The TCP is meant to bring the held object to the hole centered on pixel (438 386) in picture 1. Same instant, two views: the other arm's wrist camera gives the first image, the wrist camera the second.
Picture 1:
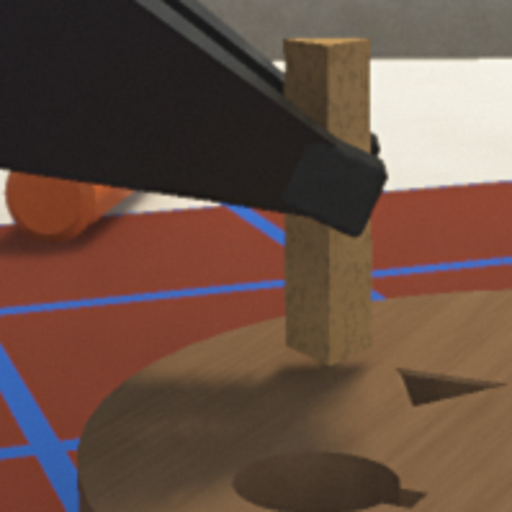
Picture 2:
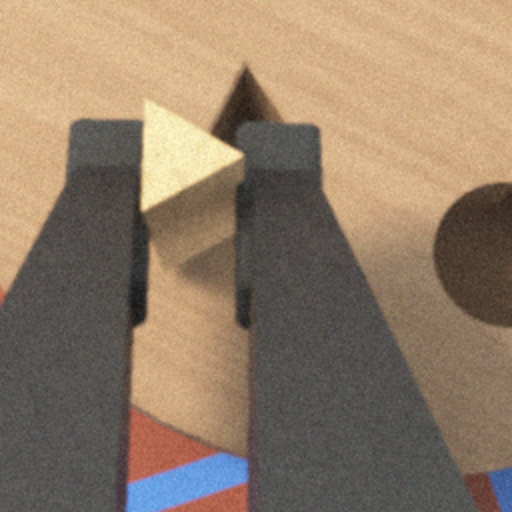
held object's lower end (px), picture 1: (328, 352)
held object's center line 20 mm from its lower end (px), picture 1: (327, 149)
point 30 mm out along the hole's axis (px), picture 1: (432, 71)
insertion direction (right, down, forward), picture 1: [0.03, 1.00, 0.06]
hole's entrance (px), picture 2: (250, 124)
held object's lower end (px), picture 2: (191, 227)
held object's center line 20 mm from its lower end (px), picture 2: (182, 183)
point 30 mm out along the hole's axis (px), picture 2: (264, 39)
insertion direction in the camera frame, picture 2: [0.00, 0.24, 0.97]
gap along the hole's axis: 2 mm
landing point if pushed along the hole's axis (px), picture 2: (191, 229)
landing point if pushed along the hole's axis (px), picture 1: (329, 368)

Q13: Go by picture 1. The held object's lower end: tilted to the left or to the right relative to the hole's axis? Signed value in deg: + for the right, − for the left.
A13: -1

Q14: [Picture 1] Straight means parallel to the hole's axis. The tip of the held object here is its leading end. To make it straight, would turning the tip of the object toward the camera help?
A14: No

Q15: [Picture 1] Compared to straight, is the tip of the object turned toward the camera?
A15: Yes

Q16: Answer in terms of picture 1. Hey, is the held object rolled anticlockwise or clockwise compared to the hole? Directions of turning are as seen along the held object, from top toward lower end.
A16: anticlockwise

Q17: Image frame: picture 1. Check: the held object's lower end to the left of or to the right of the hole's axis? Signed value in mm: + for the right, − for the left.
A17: -10

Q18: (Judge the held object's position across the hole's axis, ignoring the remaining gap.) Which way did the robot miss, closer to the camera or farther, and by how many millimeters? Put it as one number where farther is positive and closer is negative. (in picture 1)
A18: +5 mm

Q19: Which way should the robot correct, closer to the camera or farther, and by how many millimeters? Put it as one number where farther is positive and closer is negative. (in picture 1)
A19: -5 mm
